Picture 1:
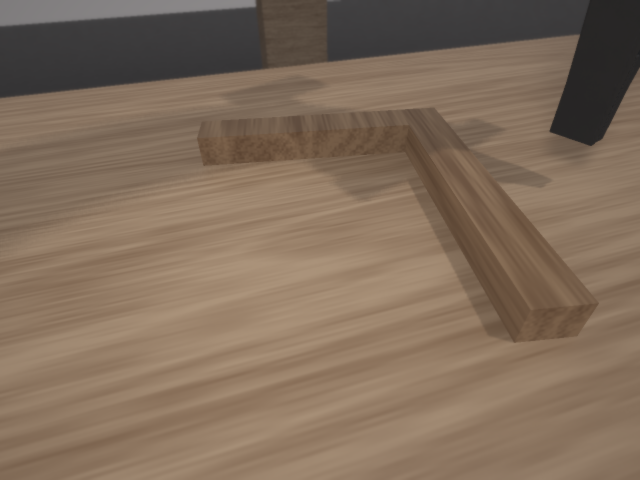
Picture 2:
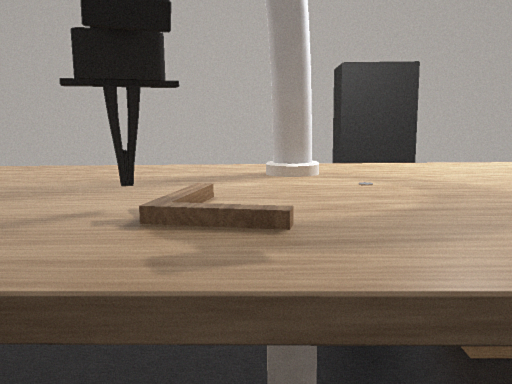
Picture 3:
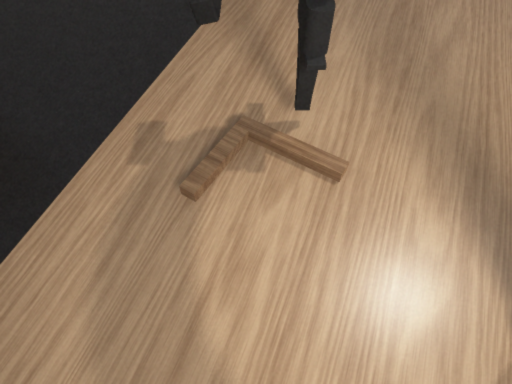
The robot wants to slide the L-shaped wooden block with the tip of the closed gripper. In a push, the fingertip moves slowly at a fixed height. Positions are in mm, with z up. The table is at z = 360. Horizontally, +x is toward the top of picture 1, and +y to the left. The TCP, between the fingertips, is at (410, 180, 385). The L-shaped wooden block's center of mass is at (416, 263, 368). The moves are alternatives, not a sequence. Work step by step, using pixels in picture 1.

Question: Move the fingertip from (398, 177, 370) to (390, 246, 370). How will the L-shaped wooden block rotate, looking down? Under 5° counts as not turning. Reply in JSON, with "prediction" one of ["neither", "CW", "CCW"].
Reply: Center of mass: (385, 164)
Path: (582, 176) to (431, 188)
Looking along the push, its line passes 27 mm left of the center of mass.
Pushing on the left turns it clockwise.
Answer: {"prediction": "CW"}

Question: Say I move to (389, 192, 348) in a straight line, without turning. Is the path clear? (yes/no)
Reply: Path of the gripper's tip: (575, 134) to (539, 229)
Height above the table: 25 mm to -12 mm
After 31 mm, a finger hits the table at (533, 191).
Answer: no
